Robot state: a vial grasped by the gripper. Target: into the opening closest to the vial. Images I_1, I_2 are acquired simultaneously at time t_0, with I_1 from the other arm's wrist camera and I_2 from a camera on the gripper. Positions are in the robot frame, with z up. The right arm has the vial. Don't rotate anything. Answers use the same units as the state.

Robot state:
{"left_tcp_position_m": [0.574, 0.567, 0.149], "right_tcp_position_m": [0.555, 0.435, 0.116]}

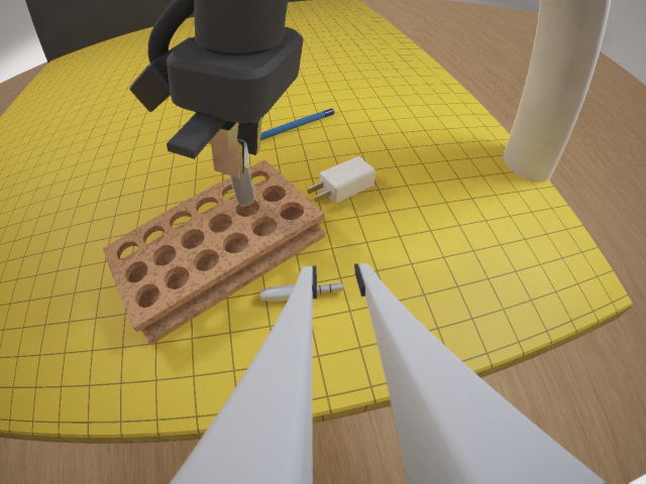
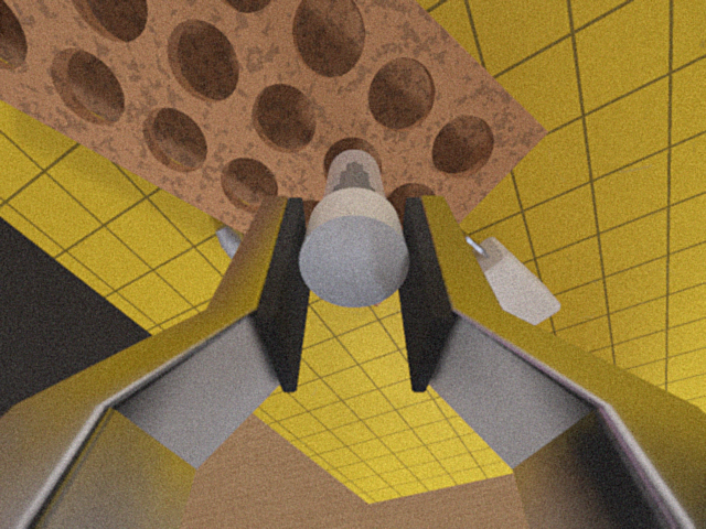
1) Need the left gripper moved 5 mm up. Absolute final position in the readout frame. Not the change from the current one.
[0.574, 0.567, 0.154]
